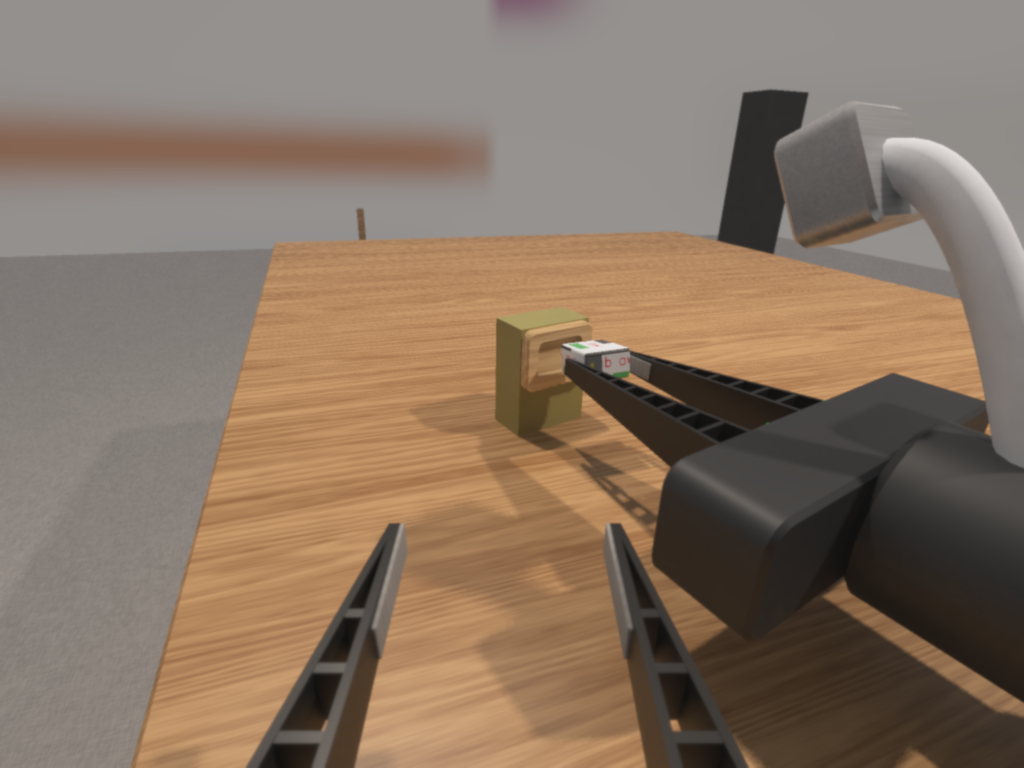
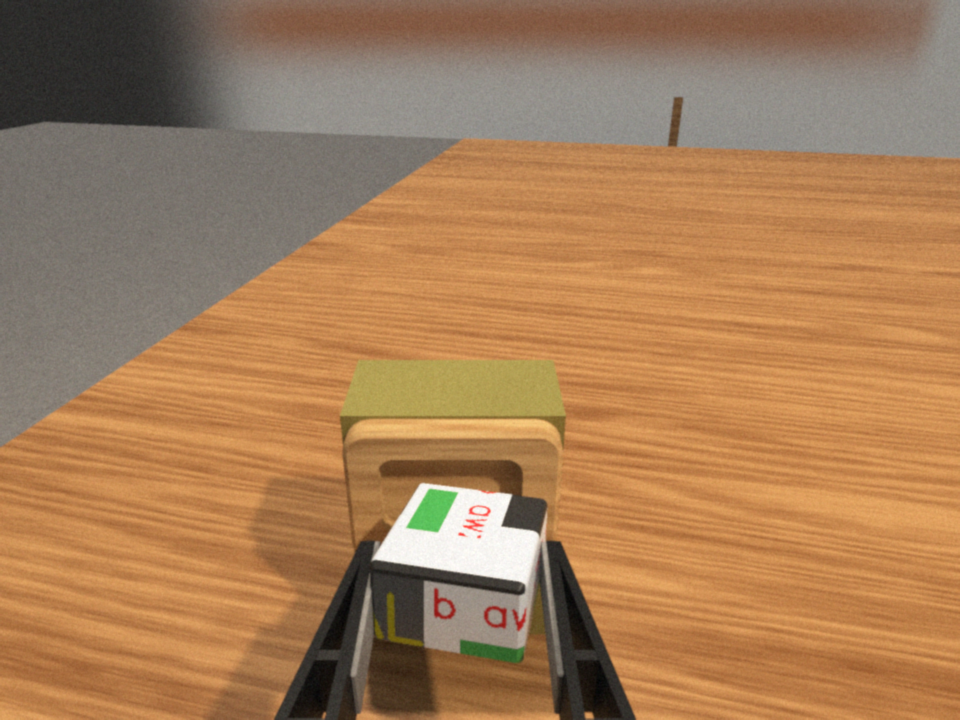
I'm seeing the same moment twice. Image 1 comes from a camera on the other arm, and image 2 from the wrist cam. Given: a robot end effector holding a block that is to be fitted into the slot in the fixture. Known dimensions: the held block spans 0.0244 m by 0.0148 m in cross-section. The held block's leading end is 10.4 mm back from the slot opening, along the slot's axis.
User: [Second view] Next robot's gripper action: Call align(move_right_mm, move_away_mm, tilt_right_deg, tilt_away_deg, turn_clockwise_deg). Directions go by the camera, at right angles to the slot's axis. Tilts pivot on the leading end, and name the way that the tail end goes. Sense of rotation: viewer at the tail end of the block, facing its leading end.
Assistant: align(-6.1, 2.7, 13, 9, 0)
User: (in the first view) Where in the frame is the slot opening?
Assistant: (560, 355)
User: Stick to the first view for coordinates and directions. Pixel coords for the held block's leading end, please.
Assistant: (582, 355)
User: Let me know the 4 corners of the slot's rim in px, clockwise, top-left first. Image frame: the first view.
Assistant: (539, 343), (582, 334), (580, 367), (537, 377)
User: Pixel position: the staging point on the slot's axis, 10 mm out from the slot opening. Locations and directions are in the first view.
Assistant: (572, 361)
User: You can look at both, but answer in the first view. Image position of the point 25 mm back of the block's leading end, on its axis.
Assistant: (606, 365)
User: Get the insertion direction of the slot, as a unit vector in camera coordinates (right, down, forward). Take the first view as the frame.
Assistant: [-0.55, -0.35, 0.76]
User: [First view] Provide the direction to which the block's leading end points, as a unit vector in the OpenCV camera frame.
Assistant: [-0.35, -0.23, 0.91]
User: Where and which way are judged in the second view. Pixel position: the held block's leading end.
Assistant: (481, 523)
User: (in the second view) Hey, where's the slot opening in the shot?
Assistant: (450, 498)
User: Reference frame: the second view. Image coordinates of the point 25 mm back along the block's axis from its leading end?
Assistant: (447, 608)
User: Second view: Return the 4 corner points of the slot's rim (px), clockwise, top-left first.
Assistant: (376, 459), (523, 459), (520, 535), (382, 535)
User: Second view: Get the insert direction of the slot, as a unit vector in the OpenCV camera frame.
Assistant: [0.00, -0.46, 0.89]
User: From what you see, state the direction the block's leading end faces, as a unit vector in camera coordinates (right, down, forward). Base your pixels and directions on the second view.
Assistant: [0.22, -0.30, 0.93]
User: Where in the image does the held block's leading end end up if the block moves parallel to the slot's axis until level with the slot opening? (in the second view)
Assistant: (481, 488)
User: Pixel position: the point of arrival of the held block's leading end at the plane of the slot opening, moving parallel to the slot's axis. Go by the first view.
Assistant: (569, 349)
